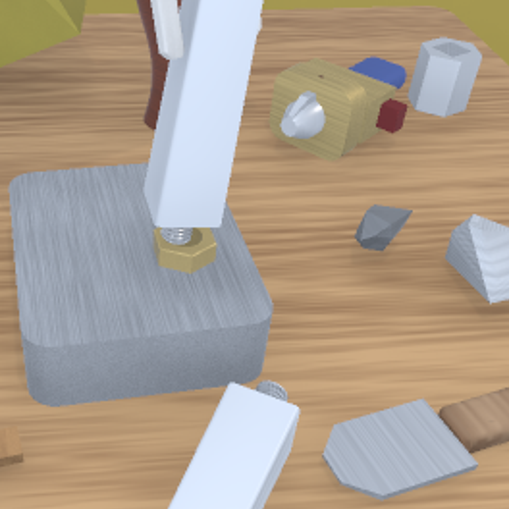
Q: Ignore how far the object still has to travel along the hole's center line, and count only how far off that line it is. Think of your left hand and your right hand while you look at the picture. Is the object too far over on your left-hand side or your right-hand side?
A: It's too far over on the left-hand side.

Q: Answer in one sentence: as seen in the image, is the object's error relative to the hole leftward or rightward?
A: Its error is leftward.

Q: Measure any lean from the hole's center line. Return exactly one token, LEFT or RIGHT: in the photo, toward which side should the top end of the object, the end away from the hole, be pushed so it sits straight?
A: LEFT

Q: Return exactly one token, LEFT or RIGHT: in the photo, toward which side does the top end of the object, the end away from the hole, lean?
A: RIGHT

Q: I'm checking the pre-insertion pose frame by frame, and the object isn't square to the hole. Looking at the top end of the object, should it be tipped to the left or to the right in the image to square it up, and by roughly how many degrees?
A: To the left, about 6°

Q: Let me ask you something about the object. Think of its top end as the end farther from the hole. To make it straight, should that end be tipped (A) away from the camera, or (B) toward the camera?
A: B
